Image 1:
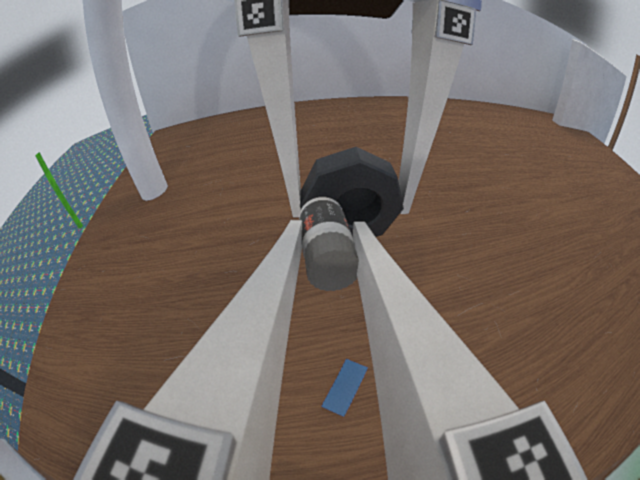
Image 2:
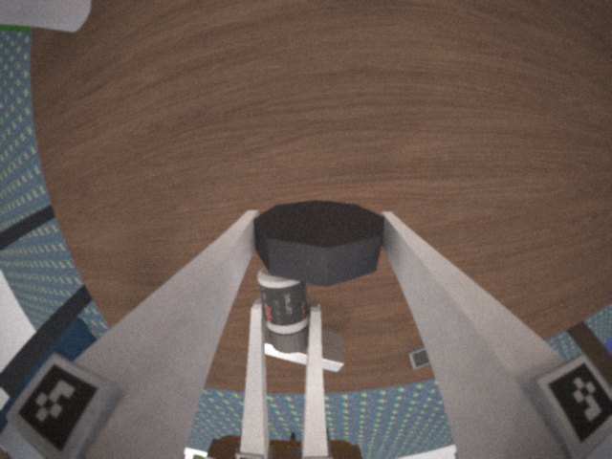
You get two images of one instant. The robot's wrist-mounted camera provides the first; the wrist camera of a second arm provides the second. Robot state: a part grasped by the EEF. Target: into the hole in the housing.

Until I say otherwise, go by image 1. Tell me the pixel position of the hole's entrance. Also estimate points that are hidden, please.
x=358, y=209

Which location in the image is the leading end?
x=320, y=215

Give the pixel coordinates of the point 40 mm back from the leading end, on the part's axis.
x=332, y=266

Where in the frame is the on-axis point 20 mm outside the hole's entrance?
x=364, y=234

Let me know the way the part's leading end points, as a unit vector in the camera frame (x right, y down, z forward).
[-0.12, -0.56, 0.82]

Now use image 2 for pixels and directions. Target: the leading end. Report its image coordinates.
x=280, y=268

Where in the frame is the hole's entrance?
x=325, y=251

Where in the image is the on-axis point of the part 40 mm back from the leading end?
x=290, y=336

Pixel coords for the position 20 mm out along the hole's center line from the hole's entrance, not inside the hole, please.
x=324, y=286

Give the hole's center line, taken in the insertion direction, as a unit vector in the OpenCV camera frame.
[0.00, -0.93, -0.36]

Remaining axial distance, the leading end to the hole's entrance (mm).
7.7 mm

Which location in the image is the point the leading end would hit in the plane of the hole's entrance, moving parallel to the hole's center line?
x=279, y=253

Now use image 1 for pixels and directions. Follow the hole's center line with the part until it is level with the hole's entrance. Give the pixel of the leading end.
x=320, y=206

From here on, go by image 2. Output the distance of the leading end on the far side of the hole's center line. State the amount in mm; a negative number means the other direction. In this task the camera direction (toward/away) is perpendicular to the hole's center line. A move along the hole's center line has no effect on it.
-2.1

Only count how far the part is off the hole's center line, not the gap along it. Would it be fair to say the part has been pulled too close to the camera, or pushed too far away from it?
pulled

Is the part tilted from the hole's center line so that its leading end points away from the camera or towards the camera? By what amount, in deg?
away, 9 deg

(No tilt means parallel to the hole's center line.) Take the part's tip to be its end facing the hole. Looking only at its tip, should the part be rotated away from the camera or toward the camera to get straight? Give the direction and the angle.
Toward the camera, 9°

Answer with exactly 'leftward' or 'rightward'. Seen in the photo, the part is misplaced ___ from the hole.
leftward

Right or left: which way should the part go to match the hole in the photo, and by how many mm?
Right, 21.1 mm
